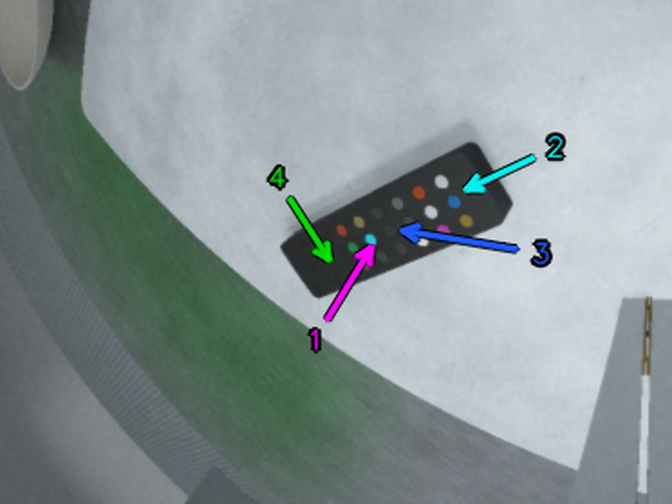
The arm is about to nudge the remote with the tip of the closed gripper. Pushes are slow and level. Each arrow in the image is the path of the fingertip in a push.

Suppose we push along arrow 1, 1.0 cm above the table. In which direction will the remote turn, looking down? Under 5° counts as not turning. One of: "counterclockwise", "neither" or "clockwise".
clockwise
